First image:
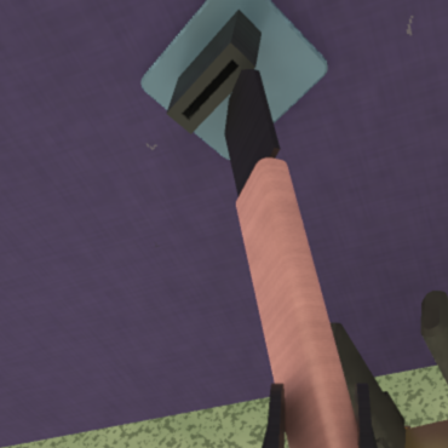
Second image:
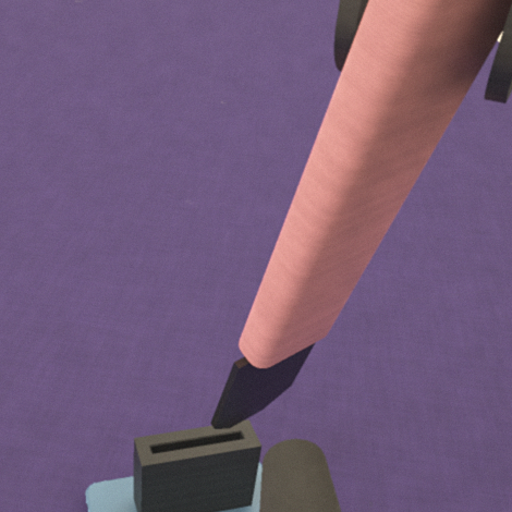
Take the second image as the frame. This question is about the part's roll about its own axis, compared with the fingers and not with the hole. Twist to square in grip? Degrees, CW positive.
-28°
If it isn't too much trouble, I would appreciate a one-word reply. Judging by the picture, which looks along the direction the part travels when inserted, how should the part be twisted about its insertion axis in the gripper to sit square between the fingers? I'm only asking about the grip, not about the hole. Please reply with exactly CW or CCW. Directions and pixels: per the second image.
CCW
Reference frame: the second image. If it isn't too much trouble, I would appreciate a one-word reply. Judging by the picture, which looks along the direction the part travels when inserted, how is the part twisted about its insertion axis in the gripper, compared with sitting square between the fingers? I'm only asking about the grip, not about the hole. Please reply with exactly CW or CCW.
CW
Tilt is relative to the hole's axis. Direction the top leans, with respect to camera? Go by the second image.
Toward the camera.
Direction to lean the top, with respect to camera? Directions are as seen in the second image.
Away from the camera.
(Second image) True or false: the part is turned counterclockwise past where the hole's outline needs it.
True
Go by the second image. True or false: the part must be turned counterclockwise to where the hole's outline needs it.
False
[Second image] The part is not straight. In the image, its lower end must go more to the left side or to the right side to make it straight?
right
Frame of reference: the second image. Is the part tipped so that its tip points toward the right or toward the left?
Its tip points toward the left.
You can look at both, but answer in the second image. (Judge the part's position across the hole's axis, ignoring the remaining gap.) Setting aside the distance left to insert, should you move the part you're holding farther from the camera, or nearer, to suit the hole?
Nearer
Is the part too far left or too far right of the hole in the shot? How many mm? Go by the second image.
Right, 12 mm
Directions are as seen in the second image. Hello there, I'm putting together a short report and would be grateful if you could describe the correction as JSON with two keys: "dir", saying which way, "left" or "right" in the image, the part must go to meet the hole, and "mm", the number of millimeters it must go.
{"dir": "left", "mm": 12}
